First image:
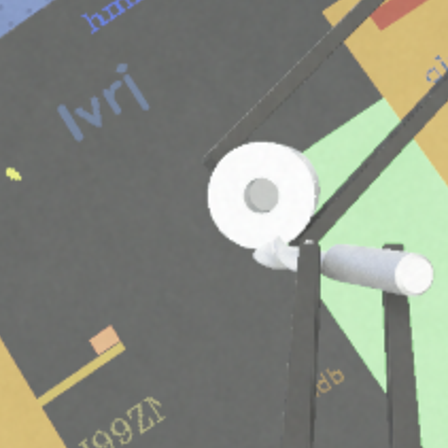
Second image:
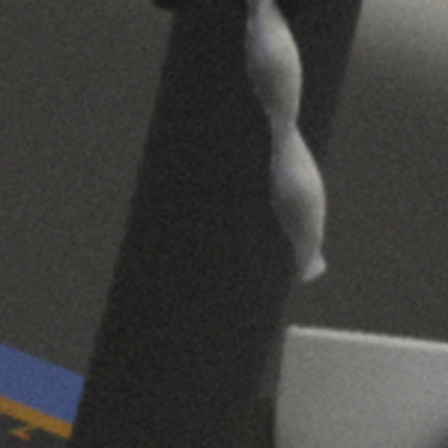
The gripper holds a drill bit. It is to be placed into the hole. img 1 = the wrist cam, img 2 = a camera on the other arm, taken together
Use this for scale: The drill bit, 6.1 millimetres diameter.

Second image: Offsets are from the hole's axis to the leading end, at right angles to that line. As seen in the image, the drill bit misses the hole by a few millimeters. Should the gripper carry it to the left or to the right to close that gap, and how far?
To the right, 8.2 mm
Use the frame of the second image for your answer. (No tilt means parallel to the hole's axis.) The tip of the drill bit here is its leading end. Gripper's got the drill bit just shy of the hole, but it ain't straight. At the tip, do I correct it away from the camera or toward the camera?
Toward
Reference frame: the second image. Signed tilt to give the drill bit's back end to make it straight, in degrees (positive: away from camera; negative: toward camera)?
+18°
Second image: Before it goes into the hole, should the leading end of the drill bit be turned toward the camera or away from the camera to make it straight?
toward
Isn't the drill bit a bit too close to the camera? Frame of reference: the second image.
No
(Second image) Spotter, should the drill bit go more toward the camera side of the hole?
Yes
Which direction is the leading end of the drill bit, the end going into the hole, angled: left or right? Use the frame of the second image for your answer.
right
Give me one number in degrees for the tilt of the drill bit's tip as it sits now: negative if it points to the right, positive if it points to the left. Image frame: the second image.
-16°
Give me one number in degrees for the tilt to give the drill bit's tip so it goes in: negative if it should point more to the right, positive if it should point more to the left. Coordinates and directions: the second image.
+16°
